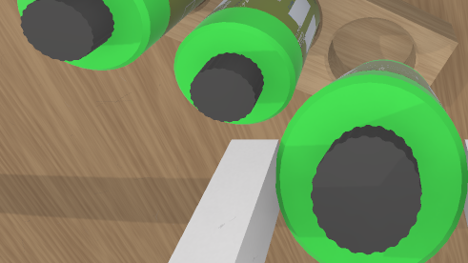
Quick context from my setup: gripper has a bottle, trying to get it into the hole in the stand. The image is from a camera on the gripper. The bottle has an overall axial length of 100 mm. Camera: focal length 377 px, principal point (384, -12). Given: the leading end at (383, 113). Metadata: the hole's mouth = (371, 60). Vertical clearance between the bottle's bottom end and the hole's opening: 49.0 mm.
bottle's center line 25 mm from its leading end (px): (381, 124)
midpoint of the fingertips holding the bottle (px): (372, 163)
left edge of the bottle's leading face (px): (334, 111)
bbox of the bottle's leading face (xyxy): [335, 63, 432, 164]
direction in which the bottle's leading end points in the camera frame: [0.04, 0.13, 0.99]
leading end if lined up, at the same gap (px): (368, 112)
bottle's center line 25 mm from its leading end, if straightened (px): (383, 151)
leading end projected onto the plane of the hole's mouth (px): (383, 60)

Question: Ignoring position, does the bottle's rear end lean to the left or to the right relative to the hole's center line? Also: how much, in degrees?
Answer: 3° left

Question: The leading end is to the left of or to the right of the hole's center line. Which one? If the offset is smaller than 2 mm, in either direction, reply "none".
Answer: right

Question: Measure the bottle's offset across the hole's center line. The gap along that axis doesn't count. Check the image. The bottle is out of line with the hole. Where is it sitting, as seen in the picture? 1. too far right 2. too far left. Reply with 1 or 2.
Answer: 1

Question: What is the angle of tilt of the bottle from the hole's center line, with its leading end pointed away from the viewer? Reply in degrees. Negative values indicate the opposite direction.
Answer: 29

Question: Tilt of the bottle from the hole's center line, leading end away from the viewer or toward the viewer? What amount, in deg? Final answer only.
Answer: 29° away
